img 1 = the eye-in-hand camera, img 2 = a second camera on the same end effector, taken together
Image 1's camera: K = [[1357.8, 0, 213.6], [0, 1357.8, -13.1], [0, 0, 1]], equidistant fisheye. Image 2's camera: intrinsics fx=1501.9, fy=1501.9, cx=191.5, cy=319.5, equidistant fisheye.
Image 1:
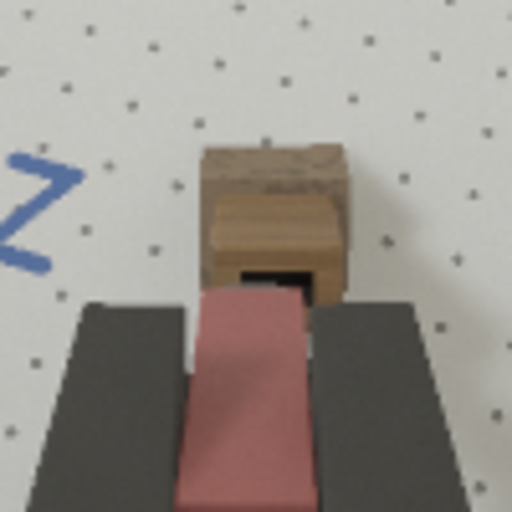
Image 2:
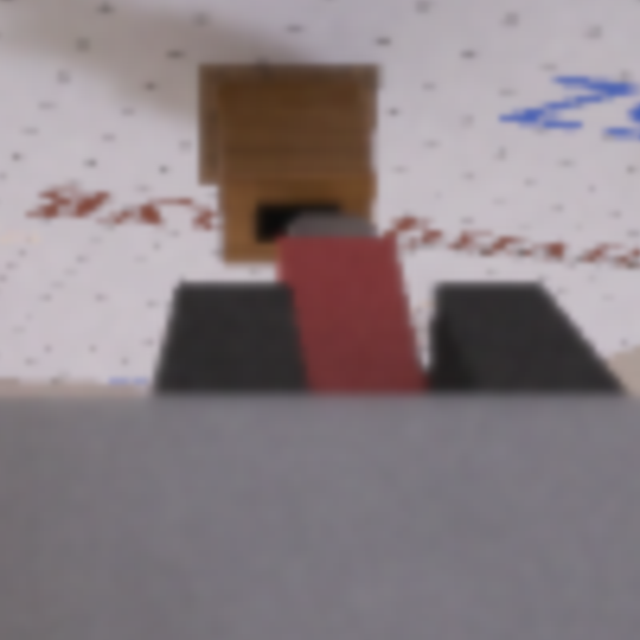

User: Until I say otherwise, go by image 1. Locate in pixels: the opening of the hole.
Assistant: [277, 289]

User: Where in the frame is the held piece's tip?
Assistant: [252, 296]

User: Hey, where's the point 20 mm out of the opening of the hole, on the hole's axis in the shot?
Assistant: [282, 369]

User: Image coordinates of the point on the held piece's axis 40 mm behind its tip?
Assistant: [247, 483]

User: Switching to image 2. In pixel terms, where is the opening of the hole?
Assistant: [298, 222]

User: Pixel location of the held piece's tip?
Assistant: [328, 224]

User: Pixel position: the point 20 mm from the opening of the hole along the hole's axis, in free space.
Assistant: [312, 366]

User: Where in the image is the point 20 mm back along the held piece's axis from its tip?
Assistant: [350, 370]

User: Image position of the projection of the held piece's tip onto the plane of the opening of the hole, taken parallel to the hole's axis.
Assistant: [327, 219]

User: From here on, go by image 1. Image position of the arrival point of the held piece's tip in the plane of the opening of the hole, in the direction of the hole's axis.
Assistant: [252, 292]

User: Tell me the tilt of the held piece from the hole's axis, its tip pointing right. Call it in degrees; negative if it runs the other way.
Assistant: 1

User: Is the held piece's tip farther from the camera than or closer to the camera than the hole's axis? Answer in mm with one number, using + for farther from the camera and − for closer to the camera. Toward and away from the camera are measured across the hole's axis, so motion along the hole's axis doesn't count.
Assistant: 0.3

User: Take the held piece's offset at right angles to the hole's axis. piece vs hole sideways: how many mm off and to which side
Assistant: 2.7 mm, left

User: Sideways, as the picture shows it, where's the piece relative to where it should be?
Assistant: Too far left

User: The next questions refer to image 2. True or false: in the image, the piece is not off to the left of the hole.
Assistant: True

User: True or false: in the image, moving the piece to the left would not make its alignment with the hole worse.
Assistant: True

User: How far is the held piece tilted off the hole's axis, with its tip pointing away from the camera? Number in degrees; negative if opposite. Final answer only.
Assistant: 0
